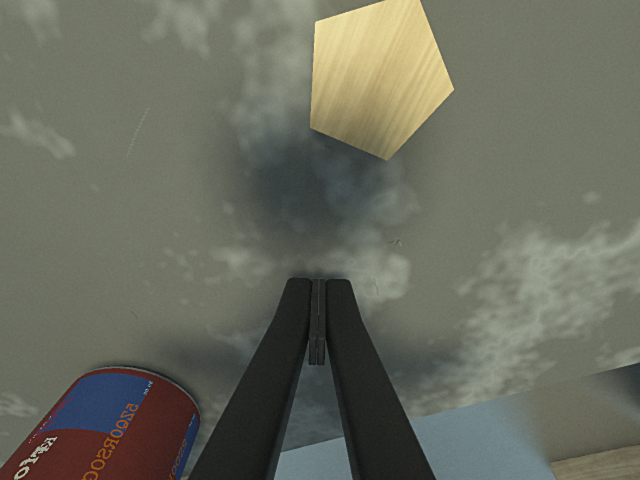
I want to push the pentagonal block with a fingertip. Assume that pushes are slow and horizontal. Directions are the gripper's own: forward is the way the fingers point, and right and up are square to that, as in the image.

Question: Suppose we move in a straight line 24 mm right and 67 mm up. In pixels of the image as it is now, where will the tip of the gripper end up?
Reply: [410, 95]

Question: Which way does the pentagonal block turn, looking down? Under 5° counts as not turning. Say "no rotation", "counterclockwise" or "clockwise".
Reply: counterclockwise

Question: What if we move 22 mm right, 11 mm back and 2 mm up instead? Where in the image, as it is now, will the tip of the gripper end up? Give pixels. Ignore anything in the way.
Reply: [382, 307]

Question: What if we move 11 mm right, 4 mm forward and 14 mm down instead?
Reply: [344, 314]
